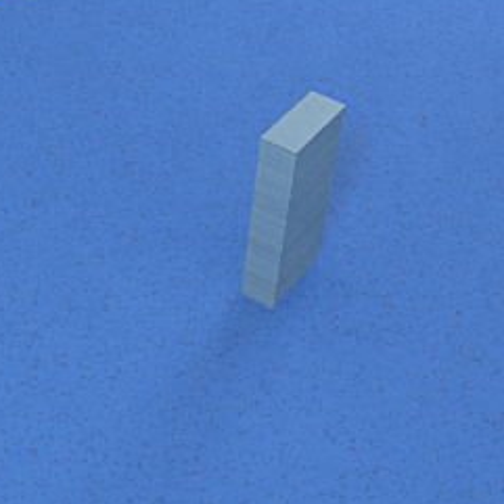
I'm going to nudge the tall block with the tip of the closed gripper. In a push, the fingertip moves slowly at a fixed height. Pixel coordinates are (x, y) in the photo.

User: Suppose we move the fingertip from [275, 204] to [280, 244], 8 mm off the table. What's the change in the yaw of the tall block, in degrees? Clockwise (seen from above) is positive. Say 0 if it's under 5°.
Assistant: 30
